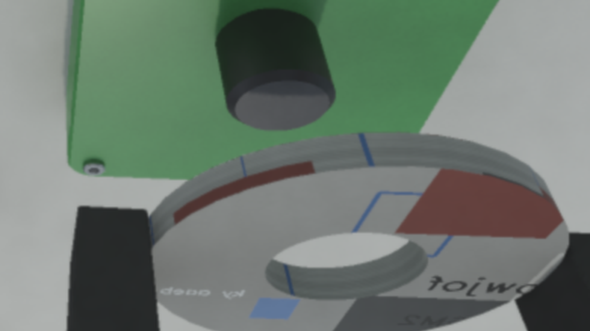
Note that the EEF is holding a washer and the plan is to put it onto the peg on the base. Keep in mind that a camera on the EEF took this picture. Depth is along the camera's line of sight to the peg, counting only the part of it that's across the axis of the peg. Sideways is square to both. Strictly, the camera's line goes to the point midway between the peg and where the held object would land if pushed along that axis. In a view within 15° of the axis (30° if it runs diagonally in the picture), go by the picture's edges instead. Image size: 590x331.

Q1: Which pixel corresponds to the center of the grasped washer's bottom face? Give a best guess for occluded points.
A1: (335, 235)
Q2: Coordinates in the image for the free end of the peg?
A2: (281, 106)
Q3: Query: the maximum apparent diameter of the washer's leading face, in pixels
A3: 412 px
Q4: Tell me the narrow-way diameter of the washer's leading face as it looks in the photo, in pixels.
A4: 177 px
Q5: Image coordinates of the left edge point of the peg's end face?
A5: (235, 113)
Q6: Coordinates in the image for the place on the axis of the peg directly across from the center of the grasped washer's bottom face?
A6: (317, 257)
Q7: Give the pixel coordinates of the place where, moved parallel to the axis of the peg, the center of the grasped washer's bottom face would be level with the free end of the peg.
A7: (295, 82)
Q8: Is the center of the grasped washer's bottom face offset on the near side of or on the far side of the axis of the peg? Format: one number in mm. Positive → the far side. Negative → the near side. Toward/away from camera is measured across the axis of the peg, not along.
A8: -6.1
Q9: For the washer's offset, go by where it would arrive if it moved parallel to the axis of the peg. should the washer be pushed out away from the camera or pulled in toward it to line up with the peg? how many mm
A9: pushed out away from the camera, 6.1 mm
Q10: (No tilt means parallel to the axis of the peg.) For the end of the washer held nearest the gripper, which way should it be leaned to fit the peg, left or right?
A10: left
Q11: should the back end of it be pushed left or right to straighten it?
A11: left
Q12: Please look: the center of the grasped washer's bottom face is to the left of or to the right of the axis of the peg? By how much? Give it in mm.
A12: right, 2.8 mm
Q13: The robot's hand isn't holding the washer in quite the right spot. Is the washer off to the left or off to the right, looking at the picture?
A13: It's off to the right.
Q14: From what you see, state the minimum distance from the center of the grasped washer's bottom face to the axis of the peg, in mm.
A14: 6.7 mm
